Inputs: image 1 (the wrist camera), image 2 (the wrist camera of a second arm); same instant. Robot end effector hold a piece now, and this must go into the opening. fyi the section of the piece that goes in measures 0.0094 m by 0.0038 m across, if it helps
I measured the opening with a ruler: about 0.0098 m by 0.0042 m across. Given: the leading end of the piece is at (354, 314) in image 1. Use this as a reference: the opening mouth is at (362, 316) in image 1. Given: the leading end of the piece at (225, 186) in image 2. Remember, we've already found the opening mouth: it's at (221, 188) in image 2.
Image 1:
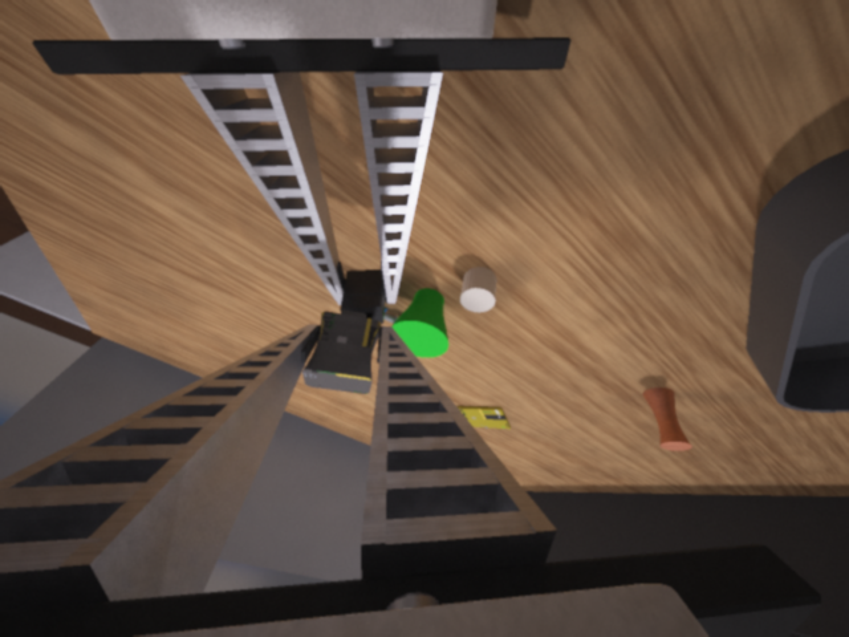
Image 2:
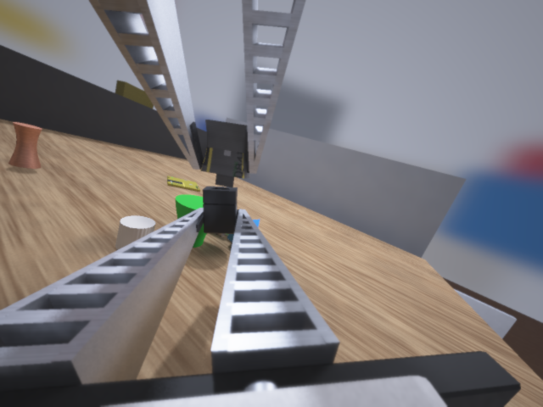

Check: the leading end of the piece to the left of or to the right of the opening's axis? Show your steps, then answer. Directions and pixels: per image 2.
Tip at (225, 186), opening at (221, 188)
Gap along the axis ≈ 2.1 mm
Pushed straight in, it lands at (225, 190)
Its miss has a component of 4.1 px to the right
Scale that way ≈ 1.97 px/mm
Offset = 4.1 / 1.97 = 2.1 mm
Final answer: right
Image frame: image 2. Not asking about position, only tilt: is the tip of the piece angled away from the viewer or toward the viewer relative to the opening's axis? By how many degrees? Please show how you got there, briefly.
If it were straight, the piece would be seen about 80° from end-on
It's seen about 83° from end-on
Its tail end leans 83 - 80 = 3° away from the viewer, so its tip points toward the viewer
Final answer: toward, 3°
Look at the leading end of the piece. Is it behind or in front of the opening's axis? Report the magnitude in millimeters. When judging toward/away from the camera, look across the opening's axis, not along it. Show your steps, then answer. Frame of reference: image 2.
Image 2: tip at (225, 186), opening at (221, 188)
Image 1: tip at (354, 314), opening at (362, 316)
Let g be the gap along the axis, d the offset away from image 2's camera, and s the offset to the right in image 2
s ≈ 2.1 mm
In image 2 it looks 1.3 mm out along the axis: 0.98 g + 0.19 d = 1.3
In image 1 it looks -0.4 mm out along the axis: 0.76 g + 0.61 d + 0.23 s = -0.4
Solving: g = 2.1 mm, d = -4.1 mm
Final answer: in front, 4.1 mm
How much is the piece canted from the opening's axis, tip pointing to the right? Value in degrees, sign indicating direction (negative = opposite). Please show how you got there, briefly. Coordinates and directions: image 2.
Tip at (225, 186)
20 mm back along its center line: (230, 146)
If it were straight, that would be at (225, 145)
The difference has a component of 4.6 px to the right
At about 2.11 px/mm, that's 4.6 / 2.11 = 2.2 mm
Its tail end leans asin(2.2 / 20) = 6° that way, so its tip points to the left
Final answer: -6
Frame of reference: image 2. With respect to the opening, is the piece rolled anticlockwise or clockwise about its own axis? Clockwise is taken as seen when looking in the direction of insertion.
clockwise
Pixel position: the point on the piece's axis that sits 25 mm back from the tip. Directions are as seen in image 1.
(340, 371)
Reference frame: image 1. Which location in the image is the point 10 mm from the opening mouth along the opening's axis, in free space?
(360, 335)
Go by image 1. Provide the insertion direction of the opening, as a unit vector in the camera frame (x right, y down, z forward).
[-0.06, -0.76, 0.64]
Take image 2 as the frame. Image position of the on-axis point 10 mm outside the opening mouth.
(221, 169)
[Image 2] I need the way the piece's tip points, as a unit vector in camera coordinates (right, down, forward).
[-0.16, 0.97, 0.18]
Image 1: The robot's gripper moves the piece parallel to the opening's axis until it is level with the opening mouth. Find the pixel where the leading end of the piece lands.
(354, 310)
